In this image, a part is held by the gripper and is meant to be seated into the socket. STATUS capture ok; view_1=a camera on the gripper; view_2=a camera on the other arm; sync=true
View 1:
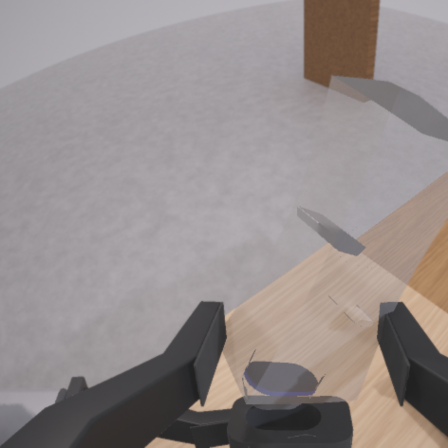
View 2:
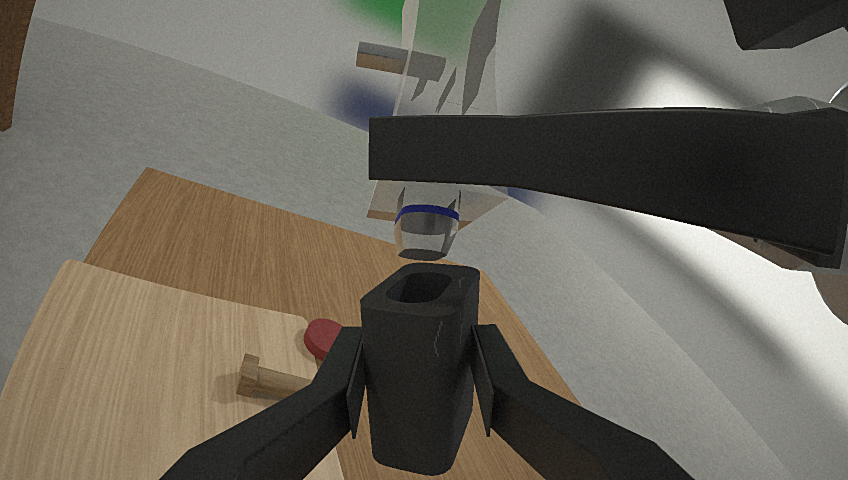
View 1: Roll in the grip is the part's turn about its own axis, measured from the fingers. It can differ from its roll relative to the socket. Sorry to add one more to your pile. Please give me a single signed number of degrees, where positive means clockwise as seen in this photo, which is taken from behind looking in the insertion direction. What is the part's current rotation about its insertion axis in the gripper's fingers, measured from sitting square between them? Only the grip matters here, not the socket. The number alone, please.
-29
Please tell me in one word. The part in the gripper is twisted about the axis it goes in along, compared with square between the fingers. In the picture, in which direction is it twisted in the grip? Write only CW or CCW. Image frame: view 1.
CCW
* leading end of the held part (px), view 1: (271, 397)
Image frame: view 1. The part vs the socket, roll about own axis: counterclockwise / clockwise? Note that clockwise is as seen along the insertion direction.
counterclockwise
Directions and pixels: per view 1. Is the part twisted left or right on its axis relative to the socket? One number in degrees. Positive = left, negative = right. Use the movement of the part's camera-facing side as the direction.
-28
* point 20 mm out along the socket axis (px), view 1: (281, 363)
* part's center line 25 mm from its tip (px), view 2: (432, 152)
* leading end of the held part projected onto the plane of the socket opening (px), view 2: (421, 290)
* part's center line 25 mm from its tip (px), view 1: (308, 329)
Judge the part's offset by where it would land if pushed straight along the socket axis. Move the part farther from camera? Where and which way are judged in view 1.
Yes
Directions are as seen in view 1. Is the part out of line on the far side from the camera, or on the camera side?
On the camera side, 1 mm.
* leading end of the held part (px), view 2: (421, 255)
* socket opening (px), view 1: (283, 416)
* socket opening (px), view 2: (420, 285)
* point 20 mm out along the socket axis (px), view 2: (420, 201)
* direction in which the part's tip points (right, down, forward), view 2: [-0.11, 0.98, -0.19]
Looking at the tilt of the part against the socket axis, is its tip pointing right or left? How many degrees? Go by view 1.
24 degrees left
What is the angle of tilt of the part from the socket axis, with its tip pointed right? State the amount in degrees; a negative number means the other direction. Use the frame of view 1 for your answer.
-24
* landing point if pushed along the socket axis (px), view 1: (273, 418)
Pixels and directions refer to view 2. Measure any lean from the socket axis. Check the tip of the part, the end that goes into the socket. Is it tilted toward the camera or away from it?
Toward the camera
